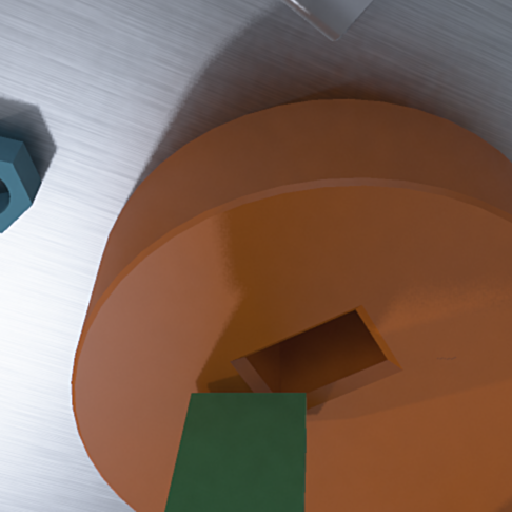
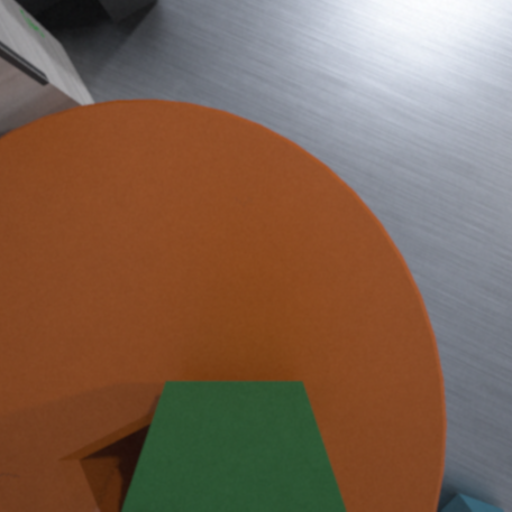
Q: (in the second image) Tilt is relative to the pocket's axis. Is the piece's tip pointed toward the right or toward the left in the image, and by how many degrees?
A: Toward the left, 5.5°
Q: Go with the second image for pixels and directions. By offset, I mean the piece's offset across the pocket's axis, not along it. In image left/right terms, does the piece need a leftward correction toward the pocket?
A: Yes
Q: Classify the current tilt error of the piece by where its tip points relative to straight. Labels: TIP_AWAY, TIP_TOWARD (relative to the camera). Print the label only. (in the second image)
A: TIP_TOWARD
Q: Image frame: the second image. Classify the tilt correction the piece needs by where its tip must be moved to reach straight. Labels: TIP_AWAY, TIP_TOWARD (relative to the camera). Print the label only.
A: TIP_AWAY
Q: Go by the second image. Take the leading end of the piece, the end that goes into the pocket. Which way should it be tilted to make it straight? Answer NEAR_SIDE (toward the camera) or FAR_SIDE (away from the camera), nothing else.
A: FAR_SIDE
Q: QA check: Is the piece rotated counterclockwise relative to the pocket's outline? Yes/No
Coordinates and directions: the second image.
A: No
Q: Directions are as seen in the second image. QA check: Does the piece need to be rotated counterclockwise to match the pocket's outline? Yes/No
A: Yes
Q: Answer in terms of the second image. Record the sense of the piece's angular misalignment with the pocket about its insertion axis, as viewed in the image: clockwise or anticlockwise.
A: clockwise
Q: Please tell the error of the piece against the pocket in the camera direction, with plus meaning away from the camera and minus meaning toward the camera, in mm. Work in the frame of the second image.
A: -13.3 mm
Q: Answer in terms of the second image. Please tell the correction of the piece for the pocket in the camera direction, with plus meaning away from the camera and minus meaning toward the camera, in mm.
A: +13.3 mm
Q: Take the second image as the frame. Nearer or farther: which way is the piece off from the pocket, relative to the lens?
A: Nearer
